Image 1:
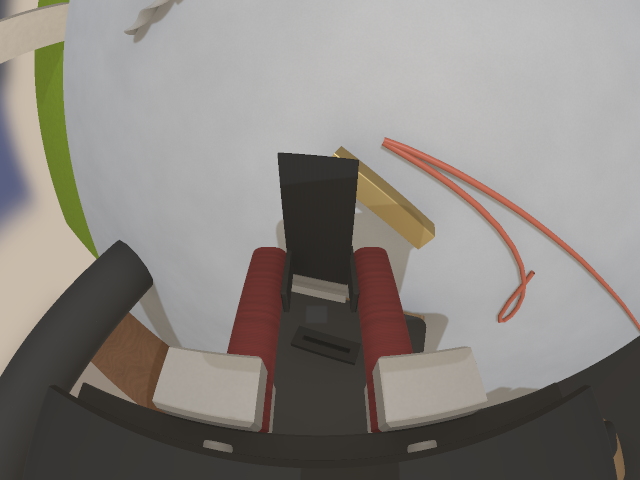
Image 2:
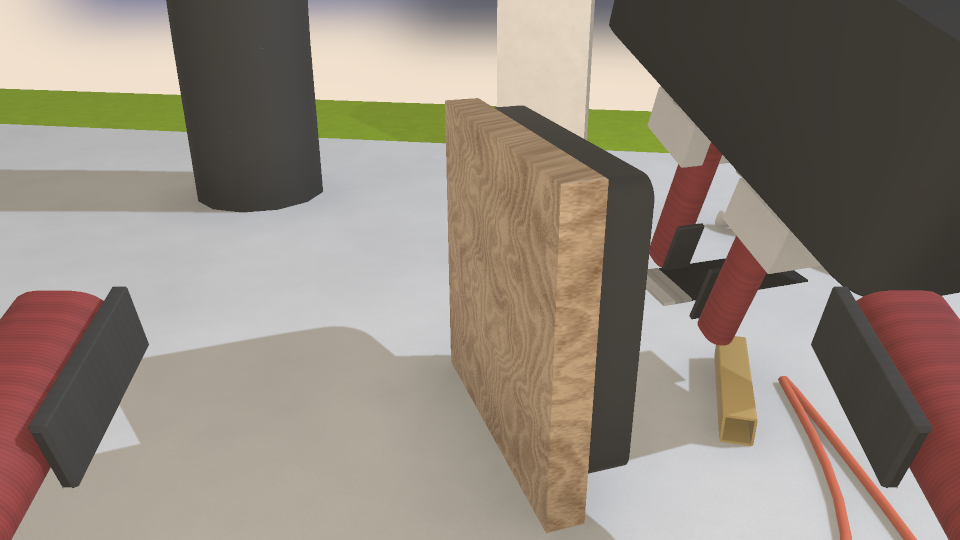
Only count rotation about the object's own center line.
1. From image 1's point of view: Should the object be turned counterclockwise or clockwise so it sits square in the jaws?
counterclockwise

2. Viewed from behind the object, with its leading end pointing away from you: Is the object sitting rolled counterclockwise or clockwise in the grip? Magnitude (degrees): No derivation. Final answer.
16° clockwise

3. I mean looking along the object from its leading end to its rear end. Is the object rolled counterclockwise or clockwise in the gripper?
counterclockwise
